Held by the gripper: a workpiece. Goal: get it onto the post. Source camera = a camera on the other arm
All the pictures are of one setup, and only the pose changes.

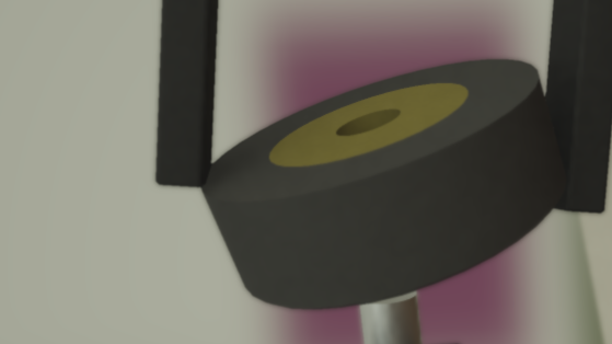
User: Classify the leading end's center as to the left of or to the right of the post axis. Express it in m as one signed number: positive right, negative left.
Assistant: +0.0036

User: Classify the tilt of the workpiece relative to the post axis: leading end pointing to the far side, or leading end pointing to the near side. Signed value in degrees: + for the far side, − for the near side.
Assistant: +10

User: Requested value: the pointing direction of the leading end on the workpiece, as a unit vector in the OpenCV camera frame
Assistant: [0.29, 0.87, 0.41]

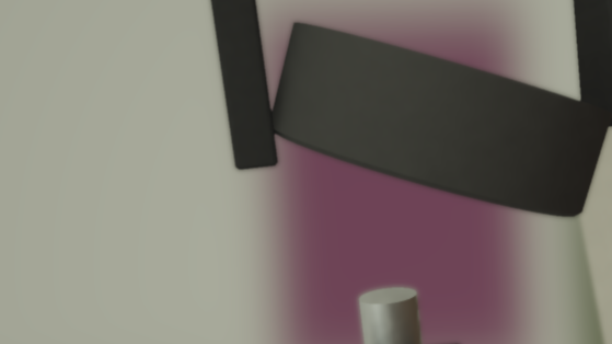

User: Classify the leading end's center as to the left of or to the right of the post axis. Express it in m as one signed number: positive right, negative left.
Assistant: +0.0080

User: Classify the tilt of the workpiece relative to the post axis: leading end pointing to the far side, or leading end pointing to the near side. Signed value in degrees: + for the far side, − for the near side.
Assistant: -3

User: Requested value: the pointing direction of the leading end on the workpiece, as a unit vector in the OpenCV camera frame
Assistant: [-0.27, 0.95, 0.17]

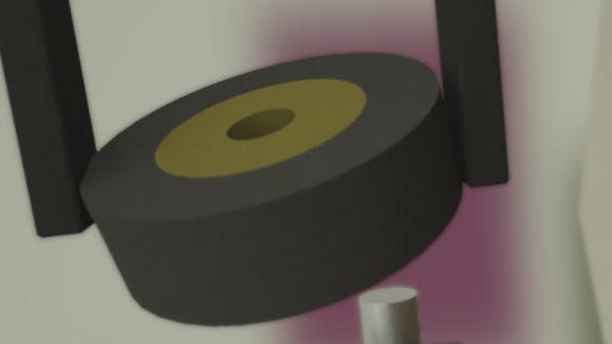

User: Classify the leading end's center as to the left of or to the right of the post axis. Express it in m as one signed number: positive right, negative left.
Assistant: -0.0122

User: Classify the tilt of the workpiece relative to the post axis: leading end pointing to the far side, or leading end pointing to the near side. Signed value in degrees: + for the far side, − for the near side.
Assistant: +17

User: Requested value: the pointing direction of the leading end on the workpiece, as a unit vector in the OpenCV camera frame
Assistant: [0.21, 0.82, 0.52]

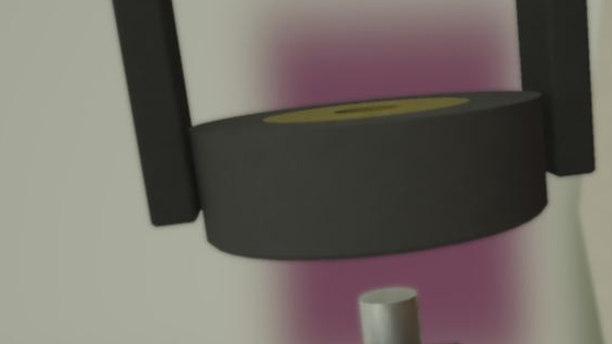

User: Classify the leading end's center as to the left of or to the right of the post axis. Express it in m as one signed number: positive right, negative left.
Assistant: 0.0000

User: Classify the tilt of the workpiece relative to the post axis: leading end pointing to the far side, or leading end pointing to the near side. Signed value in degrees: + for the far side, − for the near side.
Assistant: 0

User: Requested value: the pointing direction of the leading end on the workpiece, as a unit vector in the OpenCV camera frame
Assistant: [0.09, 0.97, 0.24]

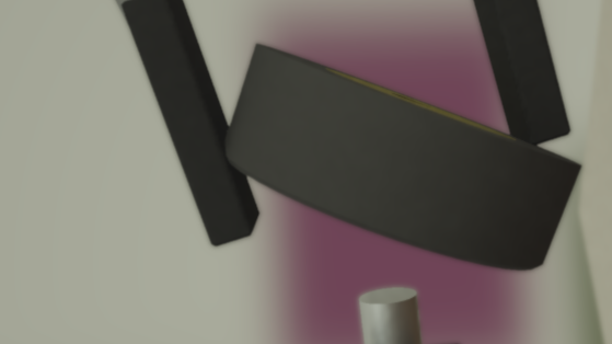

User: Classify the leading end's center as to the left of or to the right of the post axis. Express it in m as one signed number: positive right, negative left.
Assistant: +0.0011

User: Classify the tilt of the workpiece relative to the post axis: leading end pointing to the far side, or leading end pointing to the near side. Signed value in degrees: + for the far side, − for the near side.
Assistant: -1

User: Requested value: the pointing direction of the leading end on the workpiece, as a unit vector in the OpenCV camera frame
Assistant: [-0.35, 0.92, 0.18]

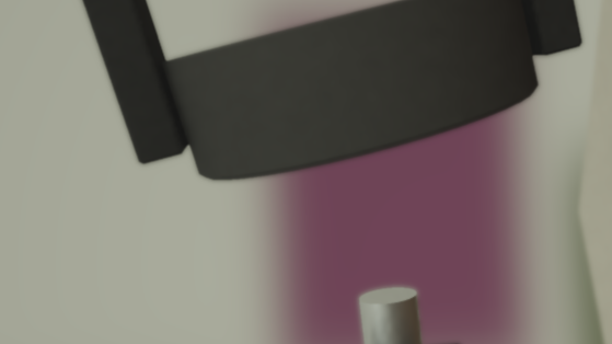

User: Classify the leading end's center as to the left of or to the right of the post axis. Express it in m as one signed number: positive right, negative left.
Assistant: +0.0002

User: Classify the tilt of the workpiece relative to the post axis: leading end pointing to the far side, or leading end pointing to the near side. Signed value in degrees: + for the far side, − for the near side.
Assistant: +2

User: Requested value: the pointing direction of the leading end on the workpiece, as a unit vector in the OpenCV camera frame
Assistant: [0.24, 0.93, 0.28]

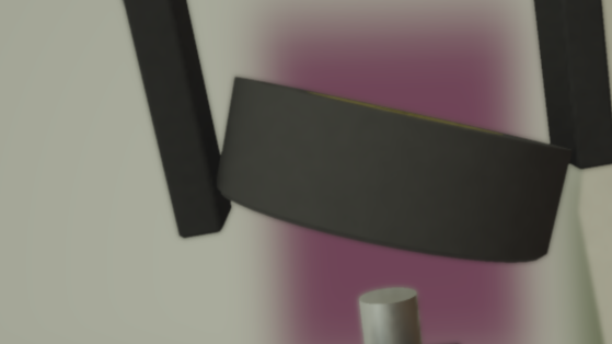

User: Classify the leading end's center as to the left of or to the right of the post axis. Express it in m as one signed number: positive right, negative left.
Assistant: +0.0007

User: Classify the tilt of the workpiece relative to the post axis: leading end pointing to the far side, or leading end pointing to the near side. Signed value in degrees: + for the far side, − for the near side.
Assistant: -3

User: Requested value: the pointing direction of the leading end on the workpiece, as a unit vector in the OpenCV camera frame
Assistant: [-0.21, 0.96, 0.17]

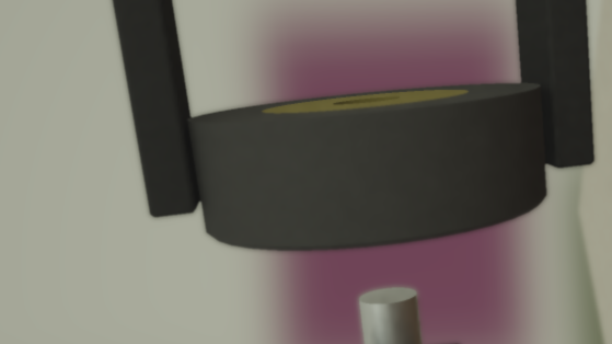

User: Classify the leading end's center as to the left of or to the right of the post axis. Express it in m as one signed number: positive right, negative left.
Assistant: 0.0000

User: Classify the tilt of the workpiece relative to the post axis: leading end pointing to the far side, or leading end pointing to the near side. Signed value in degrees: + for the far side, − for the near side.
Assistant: 0

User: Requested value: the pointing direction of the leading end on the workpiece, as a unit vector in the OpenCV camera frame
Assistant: [0.09, 0.97, 0.24]
